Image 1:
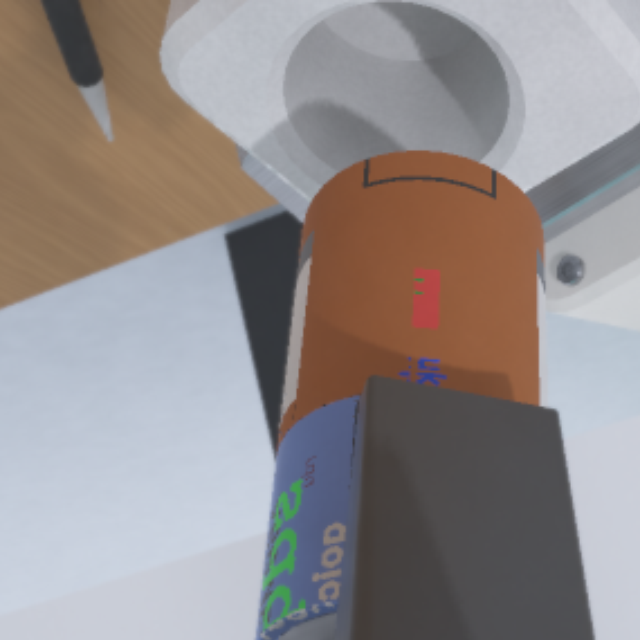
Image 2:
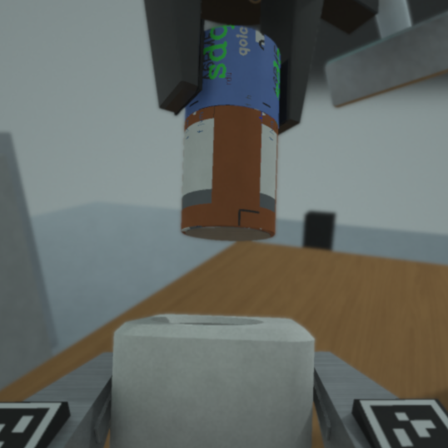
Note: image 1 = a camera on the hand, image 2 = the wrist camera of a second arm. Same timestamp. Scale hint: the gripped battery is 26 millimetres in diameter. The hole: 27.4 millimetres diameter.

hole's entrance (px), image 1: [396, 112]
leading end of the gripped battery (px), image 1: [423, 242]
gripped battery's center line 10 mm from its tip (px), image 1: [420, 313]
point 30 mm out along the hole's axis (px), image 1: [384, 302]
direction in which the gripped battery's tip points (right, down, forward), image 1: [0.01, -0.86, 0.51]
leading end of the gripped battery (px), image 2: [228, 235]
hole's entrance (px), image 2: [207, 320]
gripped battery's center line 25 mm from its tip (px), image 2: [230, 145]
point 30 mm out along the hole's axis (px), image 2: [211, 212]
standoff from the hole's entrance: 23.7 mm
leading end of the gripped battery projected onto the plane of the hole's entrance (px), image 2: [225, 320]
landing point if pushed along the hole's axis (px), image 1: [429, 94]

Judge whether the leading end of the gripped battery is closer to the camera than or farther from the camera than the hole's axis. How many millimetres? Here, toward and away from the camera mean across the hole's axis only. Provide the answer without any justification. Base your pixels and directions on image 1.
3.0 mm closer

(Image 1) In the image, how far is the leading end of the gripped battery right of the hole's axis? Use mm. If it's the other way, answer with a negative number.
+3.9

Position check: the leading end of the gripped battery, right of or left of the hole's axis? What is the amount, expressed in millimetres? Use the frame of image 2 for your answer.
4.8 mm right

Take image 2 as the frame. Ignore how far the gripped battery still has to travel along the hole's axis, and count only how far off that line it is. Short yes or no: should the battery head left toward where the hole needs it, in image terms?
Yes
